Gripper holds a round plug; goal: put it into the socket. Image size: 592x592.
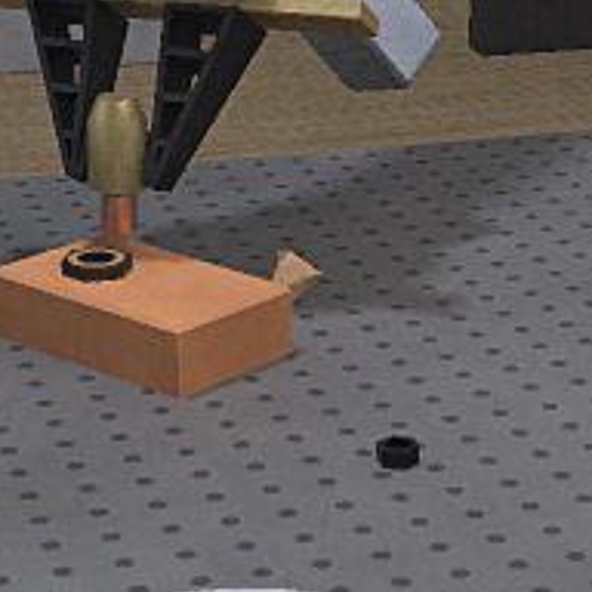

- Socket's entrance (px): [96, 257]
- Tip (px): [118, 233]
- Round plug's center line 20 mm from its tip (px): [118, 165]
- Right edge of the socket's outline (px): [115, 257]
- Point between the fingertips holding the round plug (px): [118, 183]
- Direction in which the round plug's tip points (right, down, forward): [-0.03, 0.96, 0.28]
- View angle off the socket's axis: 71.2 degrees
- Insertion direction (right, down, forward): [-0.02, 0.96, 0.29]
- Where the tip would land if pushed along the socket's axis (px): [119, 241]
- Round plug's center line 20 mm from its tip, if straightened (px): [117, 166]
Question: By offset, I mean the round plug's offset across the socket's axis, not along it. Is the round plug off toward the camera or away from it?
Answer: away
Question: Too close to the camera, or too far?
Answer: Too far.
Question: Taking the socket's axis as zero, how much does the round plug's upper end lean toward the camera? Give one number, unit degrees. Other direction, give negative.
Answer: -0.7
